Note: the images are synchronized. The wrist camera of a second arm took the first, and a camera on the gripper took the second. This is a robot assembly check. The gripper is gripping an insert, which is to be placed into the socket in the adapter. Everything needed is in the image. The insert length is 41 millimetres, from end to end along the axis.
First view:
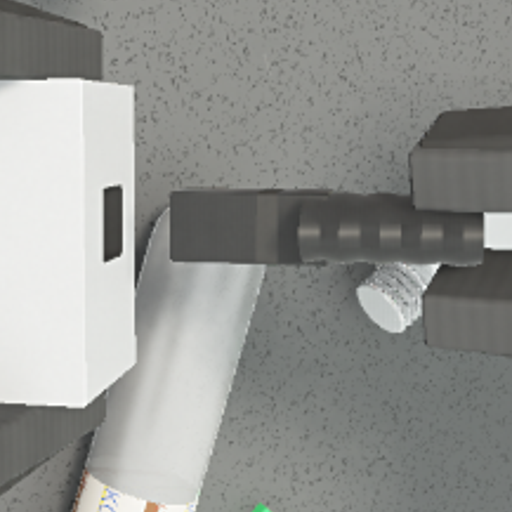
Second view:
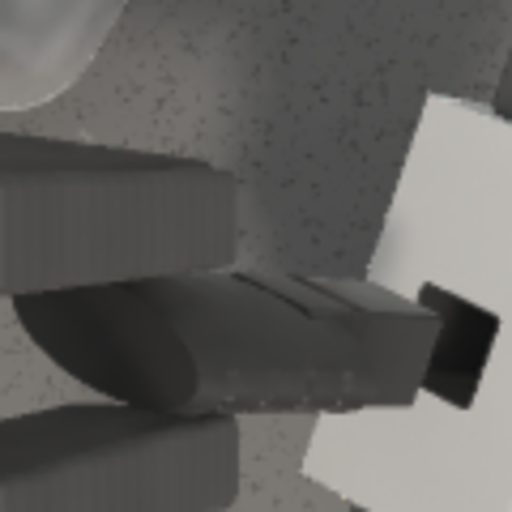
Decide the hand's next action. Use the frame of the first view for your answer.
It's lined up and straight, so slide it straight in.
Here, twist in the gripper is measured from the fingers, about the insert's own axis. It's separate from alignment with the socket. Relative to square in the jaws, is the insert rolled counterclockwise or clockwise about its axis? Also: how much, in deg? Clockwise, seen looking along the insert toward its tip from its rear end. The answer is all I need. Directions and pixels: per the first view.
clockwise, 19°
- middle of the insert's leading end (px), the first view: [177, 224]
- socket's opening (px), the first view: [112, 222]
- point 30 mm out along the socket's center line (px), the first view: [322, 226]
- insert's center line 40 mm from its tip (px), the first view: [469, 229]
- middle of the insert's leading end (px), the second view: [392, 344]
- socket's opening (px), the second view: [445, 345]
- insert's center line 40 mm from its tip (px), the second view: [112, 335]
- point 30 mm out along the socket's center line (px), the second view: [262, 340]
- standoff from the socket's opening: 9.5 mm
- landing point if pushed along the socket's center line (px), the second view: [445, 345]
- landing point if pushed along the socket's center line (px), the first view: [112, 222]
